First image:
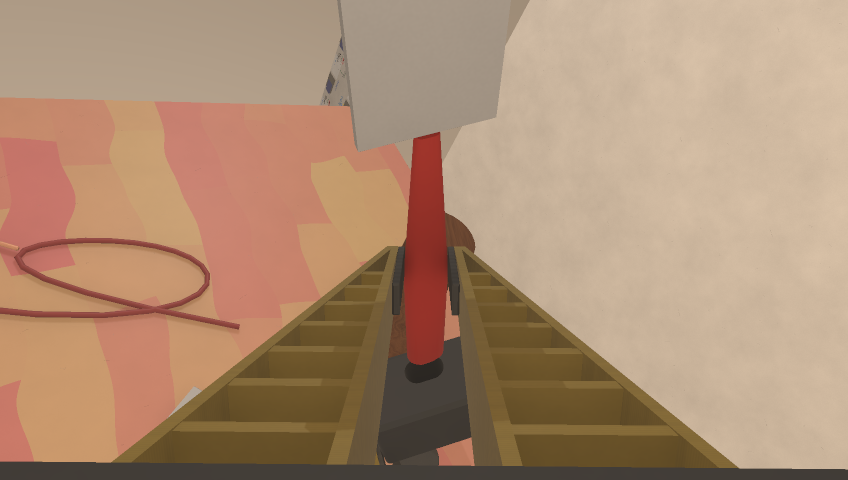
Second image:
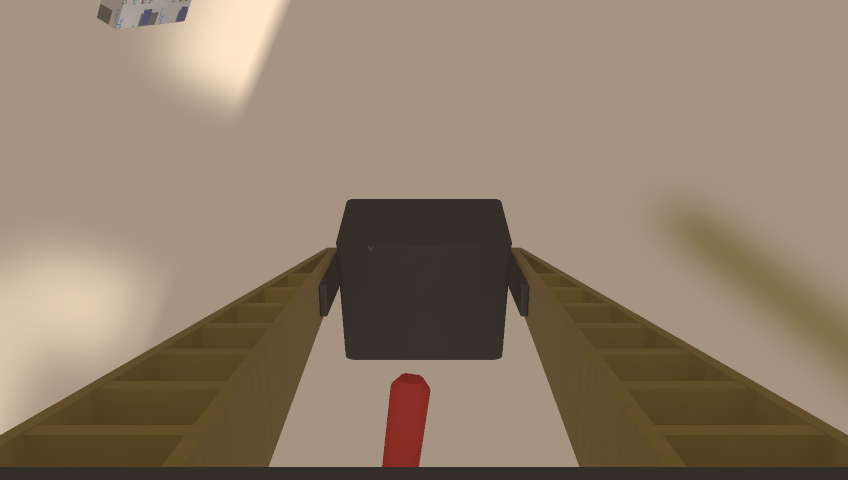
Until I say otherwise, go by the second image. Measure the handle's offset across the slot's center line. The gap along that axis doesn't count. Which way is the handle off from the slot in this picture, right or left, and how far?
Left, 1.2 mm
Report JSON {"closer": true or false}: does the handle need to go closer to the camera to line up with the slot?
{"closer": false}
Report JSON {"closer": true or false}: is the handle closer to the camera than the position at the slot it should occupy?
{"closer": true}
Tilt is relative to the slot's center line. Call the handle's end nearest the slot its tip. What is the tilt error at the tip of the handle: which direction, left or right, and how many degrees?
Right, 6°
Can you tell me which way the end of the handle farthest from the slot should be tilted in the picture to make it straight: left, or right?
Right
